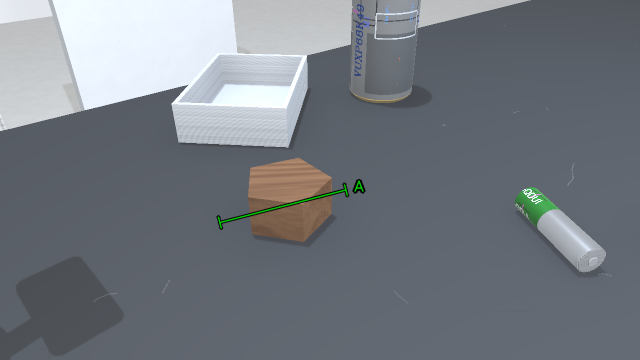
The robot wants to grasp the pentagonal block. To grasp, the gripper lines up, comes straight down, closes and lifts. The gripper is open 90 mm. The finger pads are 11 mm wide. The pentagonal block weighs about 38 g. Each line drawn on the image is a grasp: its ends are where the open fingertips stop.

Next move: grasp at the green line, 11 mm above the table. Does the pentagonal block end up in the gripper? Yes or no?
Yes
